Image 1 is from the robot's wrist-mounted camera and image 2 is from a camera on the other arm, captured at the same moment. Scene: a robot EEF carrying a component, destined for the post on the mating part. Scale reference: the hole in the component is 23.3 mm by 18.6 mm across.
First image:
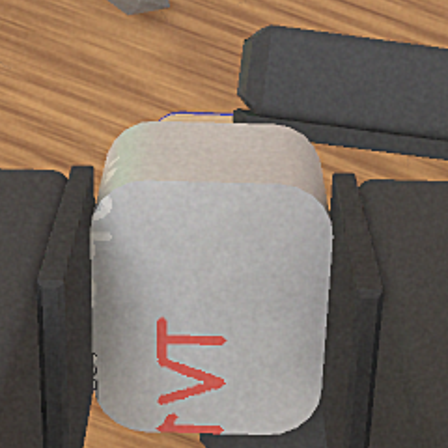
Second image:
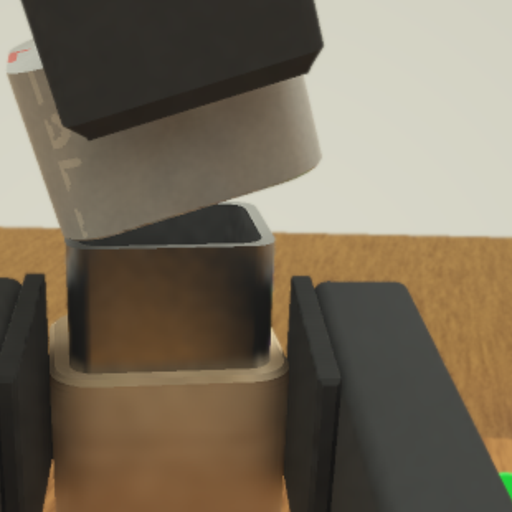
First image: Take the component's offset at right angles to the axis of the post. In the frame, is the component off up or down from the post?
up
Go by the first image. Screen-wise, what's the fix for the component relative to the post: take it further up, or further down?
Take it further down on the screen.
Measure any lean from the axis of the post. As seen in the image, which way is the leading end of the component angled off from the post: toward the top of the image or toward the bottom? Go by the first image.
top
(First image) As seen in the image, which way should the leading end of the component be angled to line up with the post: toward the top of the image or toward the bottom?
bottom
